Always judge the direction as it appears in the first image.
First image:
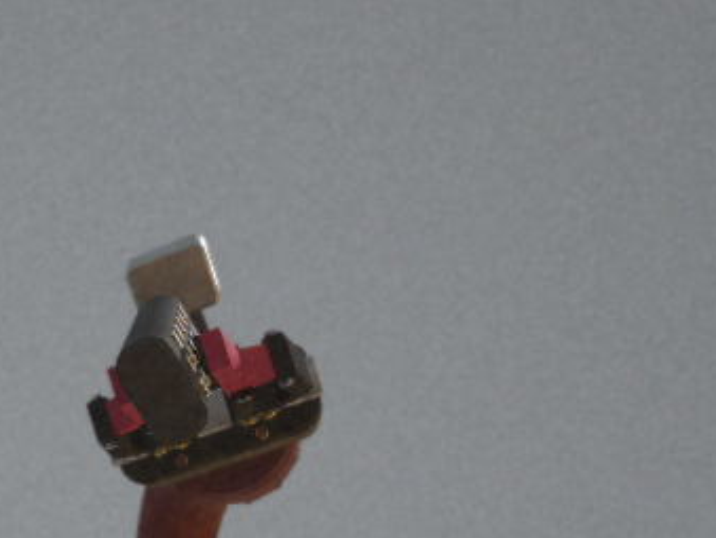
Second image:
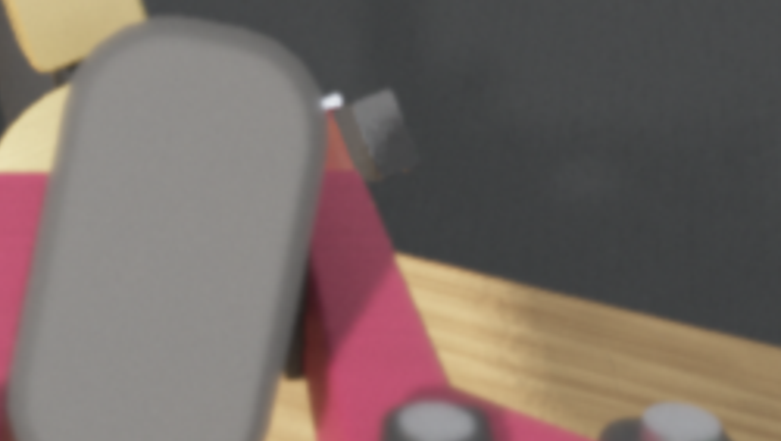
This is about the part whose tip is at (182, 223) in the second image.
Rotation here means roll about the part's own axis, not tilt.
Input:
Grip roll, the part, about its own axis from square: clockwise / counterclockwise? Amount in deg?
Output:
counterclockwise, 11.5°

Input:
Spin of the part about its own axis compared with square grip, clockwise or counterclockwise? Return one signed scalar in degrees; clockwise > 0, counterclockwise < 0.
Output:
-11.5

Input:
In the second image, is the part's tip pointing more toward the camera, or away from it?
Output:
away
